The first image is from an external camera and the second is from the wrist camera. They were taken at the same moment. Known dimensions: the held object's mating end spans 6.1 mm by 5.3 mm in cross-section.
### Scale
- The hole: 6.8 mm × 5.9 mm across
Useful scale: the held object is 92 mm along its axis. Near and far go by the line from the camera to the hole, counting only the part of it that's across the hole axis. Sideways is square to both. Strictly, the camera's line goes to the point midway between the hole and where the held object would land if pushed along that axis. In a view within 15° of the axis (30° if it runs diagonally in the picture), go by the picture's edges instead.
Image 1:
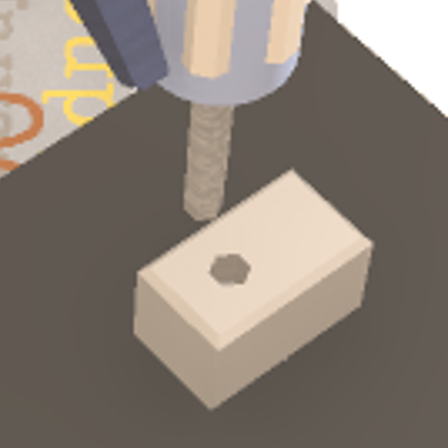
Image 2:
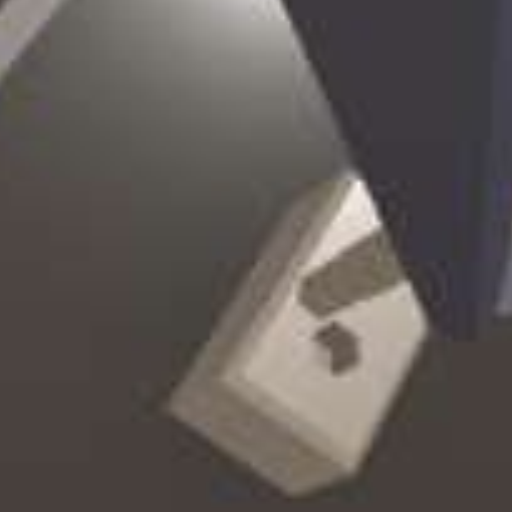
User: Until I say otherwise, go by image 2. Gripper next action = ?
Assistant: Shift the held object 6 mm down in the image and 4 mm away from the camera. Then slide it straight in.
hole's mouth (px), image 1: [229, 270]
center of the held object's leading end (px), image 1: [202, 207]
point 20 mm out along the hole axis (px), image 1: [239, 189]
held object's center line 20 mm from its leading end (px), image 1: [210, 122]
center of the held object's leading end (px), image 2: [319, 295]
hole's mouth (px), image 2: [335, 348]
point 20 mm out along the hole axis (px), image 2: [419, 306]
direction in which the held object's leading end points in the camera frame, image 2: [-0.55, 0.31, 0.78]
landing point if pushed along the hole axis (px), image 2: [286, 314]
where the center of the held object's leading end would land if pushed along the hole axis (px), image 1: [199, 241]
